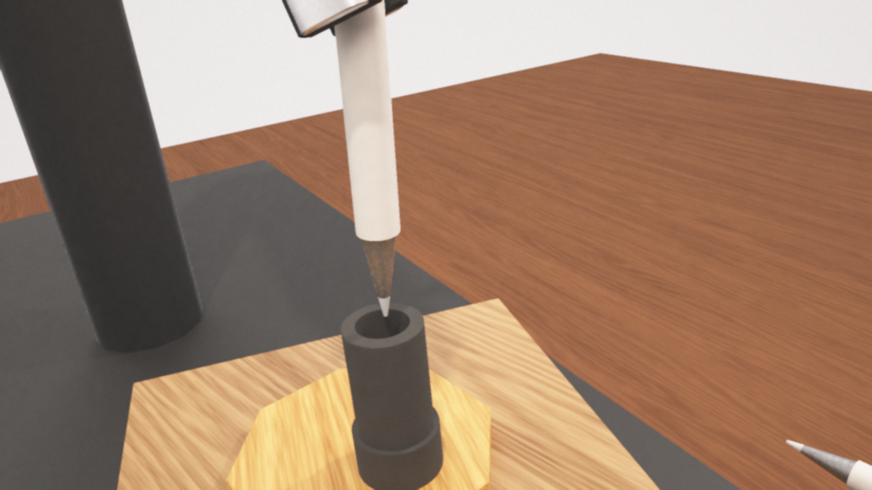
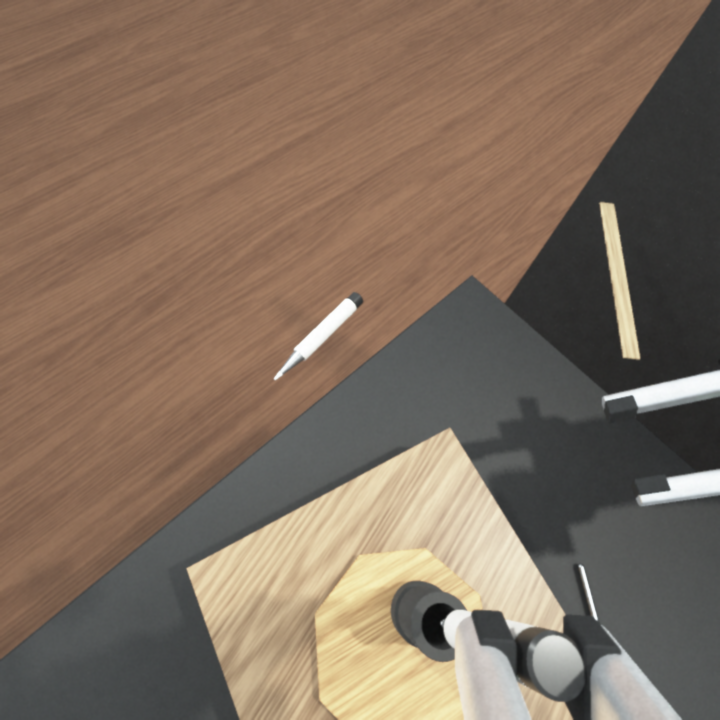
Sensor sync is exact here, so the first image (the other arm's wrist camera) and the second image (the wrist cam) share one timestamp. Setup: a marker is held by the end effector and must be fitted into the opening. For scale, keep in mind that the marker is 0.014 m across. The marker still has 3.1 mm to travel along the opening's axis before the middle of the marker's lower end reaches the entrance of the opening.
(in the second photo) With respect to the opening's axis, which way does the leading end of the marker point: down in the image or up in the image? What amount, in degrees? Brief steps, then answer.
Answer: Leading end at [442, 623]
50 mm back along its center line: [476, 635]
If it were straight, that would be at [474, 642]
The difference has a component of 6.9 px up in the image
At about 3.31 px/mm, that's 6.9 / 3.31 = 2.1 mm
Its tail end leans asin(2.1 / 50) = 2° that way, so its leading end points down in the image
Answer: down, 2 degrees
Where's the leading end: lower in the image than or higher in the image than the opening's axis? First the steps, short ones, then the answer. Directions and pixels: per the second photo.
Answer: Leading end at [442, 623], opening at [441, 625]
Gap along the axis ≈ 3.1 mm
Pushed straight in, it lands at [441, 622]
Its miss has a component of 3.7 px up in the image
Scale that way ≈ 2.51 px/mm
Offset = 3.7 / 2.51 = 1.5 mm
Answer: higher
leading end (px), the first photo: [385, 315]
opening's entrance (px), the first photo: [382, 323]
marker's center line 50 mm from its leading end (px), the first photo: [373, 175]
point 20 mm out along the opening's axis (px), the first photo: [375, 271]
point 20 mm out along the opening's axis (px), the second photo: [452, 632]
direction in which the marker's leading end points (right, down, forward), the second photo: [-0.07, 0.44, 0.90]
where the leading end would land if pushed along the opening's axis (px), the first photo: [386, 323]
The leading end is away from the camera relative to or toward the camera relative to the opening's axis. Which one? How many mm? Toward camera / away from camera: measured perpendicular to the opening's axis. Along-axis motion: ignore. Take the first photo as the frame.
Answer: toward, 0.3 mm
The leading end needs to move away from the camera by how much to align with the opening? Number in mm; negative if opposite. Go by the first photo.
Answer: +0.3
